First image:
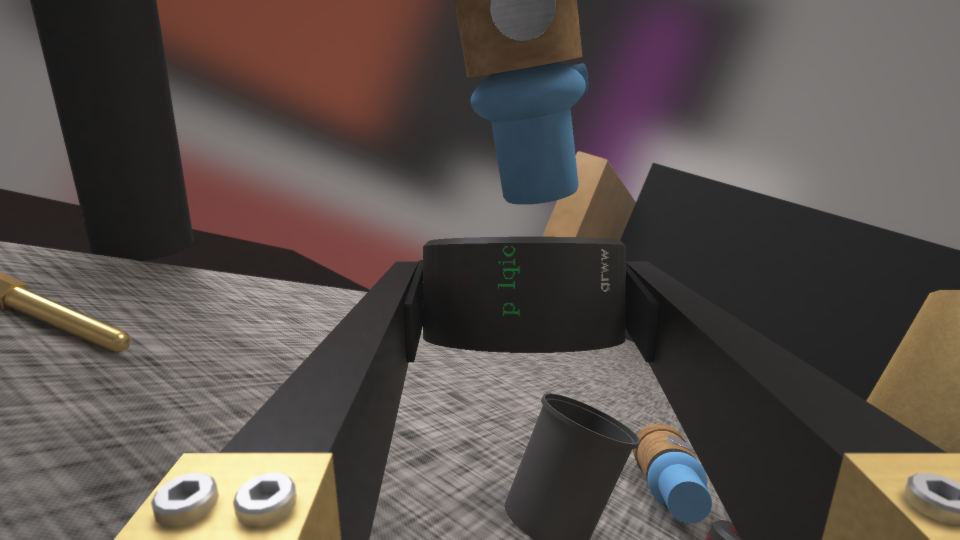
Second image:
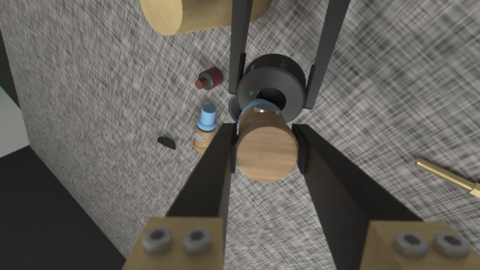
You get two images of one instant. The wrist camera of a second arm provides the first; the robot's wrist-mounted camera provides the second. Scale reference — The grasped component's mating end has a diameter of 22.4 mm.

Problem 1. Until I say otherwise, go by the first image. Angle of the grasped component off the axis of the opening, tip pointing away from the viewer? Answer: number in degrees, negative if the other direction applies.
+21
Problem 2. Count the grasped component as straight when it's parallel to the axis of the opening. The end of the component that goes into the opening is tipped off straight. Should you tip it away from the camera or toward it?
toward
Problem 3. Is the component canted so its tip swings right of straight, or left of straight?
Right
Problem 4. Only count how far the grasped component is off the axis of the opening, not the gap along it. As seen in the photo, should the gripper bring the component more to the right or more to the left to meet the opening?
It should bring it more to the left.
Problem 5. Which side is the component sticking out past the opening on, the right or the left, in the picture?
right
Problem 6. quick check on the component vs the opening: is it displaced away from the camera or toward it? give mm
away from the camera, 4.0 mm
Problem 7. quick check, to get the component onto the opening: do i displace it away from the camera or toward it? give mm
toward the camera, 4.0 mm
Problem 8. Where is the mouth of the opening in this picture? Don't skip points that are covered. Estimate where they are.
(517, 241)
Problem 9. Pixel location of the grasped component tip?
(541, 194)
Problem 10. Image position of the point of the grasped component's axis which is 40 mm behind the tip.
(521, 50)
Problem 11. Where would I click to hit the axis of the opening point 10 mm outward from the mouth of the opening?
(517, 207)
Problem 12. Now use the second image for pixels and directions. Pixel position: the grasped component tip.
(259, 112)
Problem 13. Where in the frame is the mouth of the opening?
(270, 101)
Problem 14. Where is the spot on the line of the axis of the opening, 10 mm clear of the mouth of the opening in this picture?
(269, 107)
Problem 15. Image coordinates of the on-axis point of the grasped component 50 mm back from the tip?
(263, 132)
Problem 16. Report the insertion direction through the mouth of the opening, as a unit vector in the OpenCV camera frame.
[0.23, -0.62, 0.75]
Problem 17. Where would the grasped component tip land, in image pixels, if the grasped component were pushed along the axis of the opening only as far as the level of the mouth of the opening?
(262, 102)
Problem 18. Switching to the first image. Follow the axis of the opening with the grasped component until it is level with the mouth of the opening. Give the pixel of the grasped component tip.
(540, 242)
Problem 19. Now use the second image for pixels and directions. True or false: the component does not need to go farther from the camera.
True
